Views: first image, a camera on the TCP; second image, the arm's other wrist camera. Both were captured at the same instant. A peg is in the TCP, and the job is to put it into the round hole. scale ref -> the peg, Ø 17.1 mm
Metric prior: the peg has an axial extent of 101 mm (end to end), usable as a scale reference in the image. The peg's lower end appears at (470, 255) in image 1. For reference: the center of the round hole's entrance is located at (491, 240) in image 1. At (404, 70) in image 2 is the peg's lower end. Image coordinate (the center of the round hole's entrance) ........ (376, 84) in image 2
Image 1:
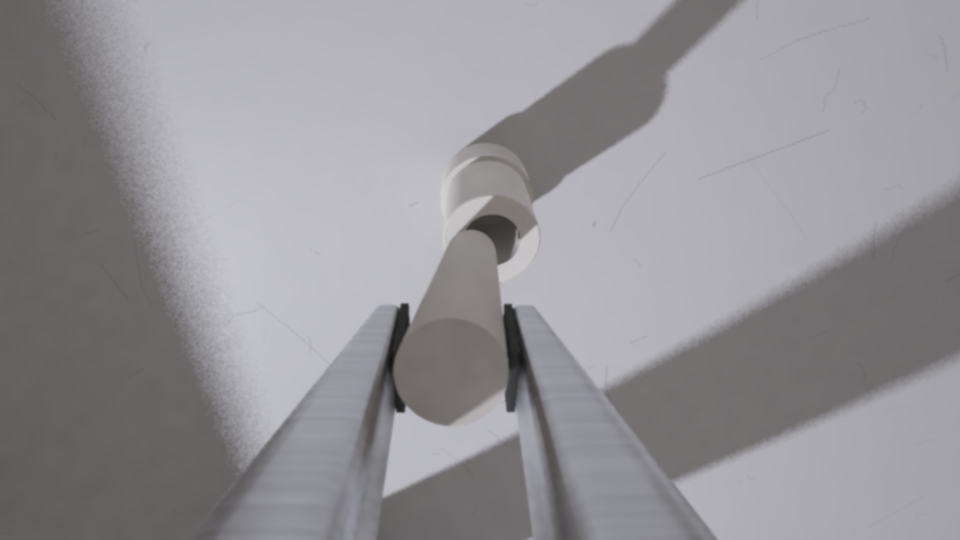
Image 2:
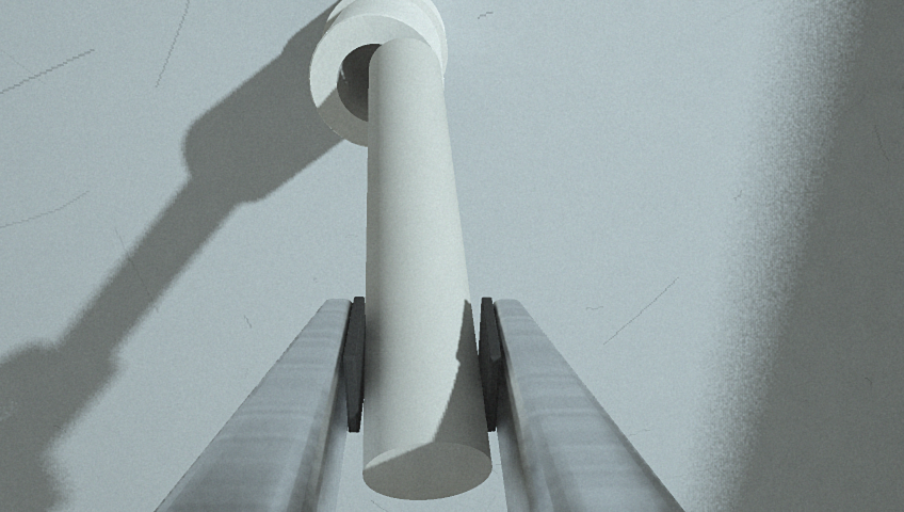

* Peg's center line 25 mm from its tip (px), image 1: (468, 270)
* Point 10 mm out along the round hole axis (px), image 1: (493, 254)
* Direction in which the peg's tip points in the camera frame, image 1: [0.01, -0.20, 0.98]
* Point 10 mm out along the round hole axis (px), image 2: (373, 95)
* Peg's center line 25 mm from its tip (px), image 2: (408, 132)
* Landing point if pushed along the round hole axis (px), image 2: (405, 68)
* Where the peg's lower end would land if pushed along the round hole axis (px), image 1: (470, 251)

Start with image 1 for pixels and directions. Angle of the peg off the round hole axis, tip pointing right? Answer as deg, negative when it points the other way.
1

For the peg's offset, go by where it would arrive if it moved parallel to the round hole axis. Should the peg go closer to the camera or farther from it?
Closer

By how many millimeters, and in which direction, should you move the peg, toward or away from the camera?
3 mm toward the camera

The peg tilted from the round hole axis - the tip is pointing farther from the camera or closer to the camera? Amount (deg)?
18° farther
